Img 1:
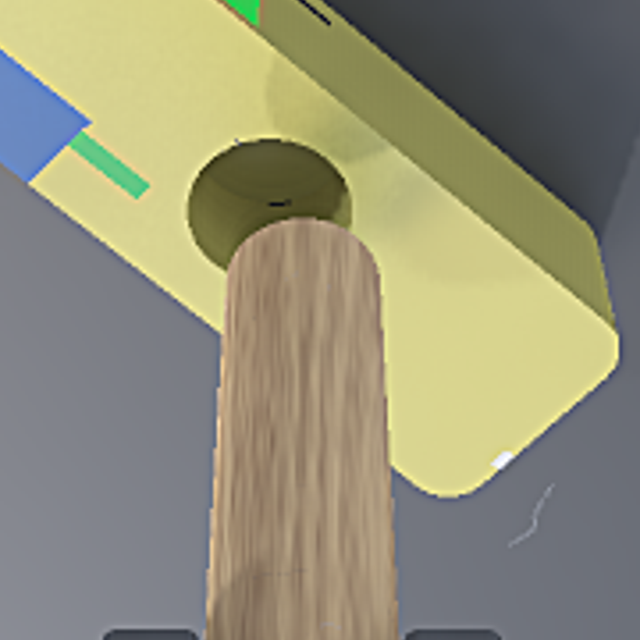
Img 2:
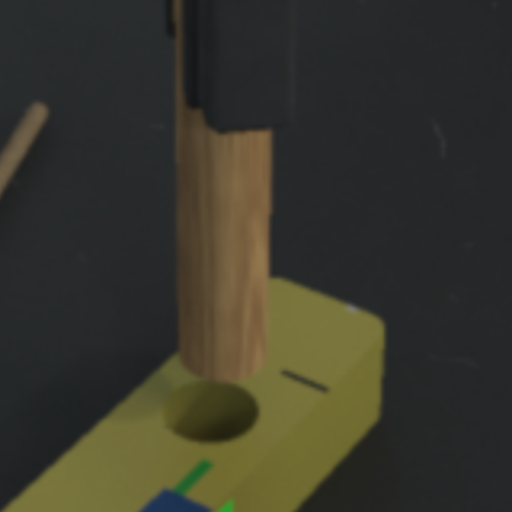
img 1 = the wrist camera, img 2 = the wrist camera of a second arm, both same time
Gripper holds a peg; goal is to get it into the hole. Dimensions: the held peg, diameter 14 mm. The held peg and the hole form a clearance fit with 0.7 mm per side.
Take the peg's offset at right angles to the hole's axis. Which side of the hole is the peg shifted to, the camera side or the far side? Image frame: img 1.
The far side, 2.4 mm.
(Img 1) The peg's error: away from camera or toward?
Away from the camera.
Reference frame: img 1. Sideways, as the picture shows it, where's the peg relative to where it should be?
Too far right
